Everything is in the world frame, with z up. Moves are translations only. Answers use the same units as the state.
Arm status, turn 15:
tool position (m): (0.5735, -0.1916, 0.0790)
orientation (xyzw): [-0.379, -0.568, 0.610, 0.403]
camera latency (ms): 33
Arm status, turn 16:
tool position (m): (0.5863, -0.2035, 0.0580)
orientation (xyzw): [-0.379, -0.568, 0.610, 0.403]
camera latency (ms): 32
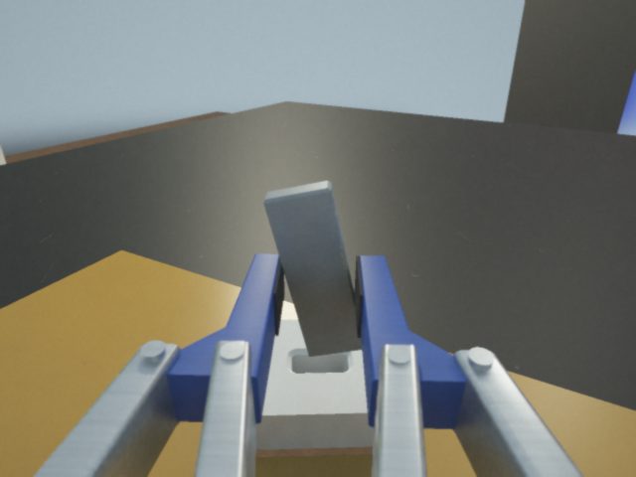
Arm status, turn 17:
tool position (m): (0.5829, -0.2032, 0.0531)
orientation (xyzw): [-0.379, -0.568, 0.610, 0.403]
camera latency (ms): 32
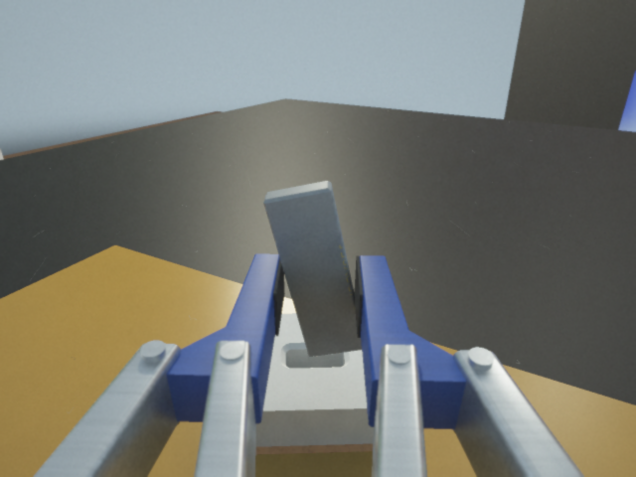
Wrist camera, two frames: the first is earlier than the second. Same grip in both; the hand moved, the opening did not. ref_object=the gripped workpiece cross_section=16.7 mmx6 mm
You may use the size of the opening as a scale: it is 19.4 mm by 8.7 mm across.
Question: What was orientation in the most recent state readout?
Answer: [-0.379, -0.568, 0.610, 0.403]
